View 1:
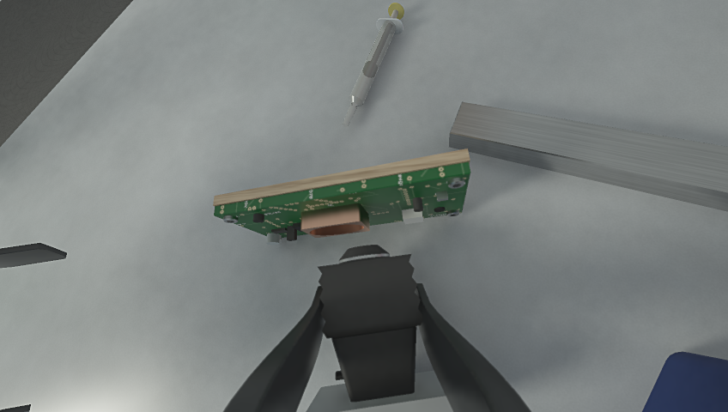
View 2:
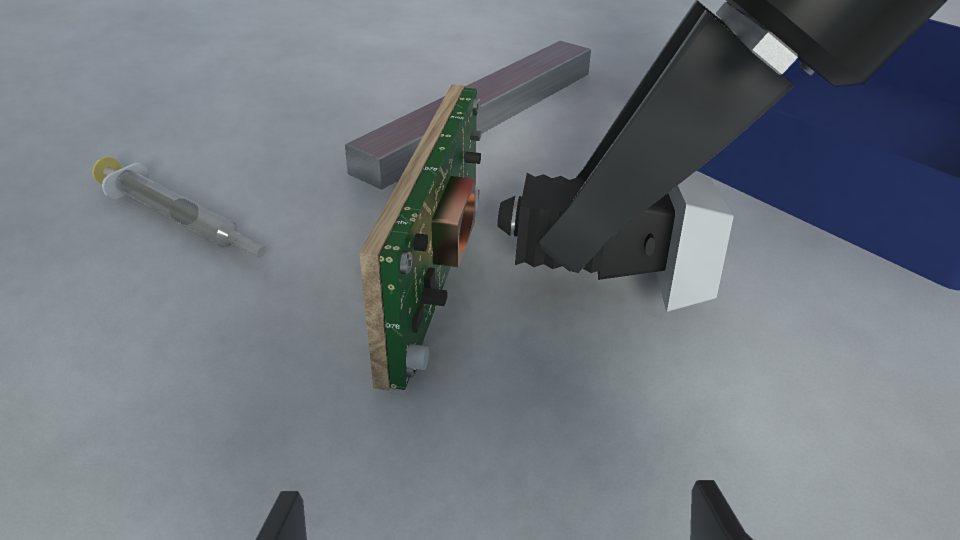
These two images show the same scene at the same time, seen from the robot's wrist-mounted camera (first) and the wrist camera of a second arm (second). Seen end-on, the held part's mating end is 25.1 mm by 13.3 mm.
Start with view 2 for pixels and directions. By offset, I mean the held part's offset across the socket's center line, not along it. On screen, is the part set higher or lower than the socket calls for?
higher
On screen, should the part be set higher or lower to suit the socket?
lower
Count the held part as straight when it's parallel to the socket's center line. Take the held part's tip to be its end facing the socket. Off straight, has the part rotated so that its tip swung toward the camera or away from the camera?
Toward the camera
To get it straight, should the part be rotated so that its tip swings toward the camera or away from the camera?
Away from the camera
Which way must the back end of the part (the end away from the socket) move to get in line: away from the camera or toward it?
Toward it
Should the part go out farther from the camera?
No
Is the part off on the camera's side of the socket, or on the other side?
the other side
